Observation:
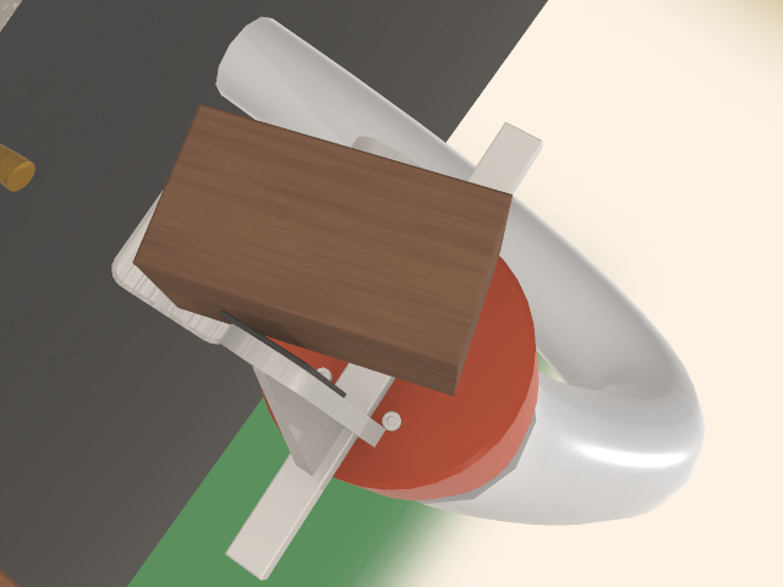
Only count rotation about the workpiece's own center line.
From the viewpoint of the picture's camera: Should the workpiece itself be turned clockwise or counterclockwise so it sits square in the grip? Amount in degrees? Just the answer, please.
15° clockwise
